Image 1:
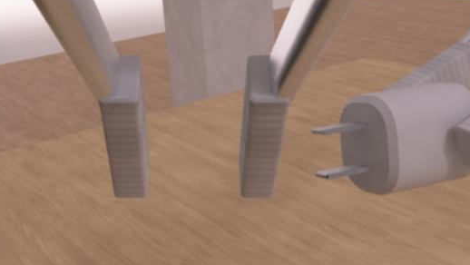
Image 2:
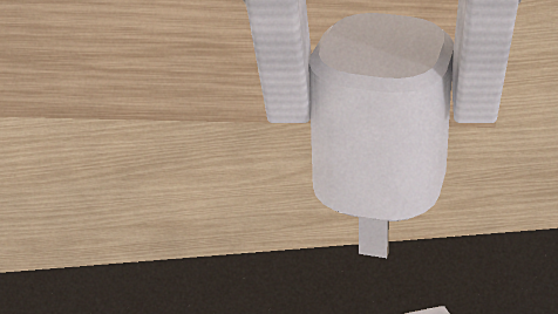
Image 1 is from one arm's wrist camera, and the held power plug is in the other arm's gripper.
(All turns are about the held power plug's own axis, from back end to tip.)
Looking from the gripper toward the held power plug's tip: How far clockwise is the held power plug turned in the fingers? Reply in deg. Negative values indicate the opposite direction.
13
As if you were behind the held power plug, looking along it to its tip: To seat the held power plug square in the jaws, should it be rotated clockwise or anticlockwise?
Anticlockwise
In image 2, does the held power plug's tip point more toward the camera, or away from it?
Away
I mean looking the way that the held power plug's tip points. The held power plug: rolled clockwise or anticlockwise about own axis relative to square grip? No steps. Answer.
Clockwise
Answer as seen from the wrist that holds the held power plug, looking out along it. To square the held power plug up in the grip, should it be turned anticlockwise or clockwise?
Anticlockwise
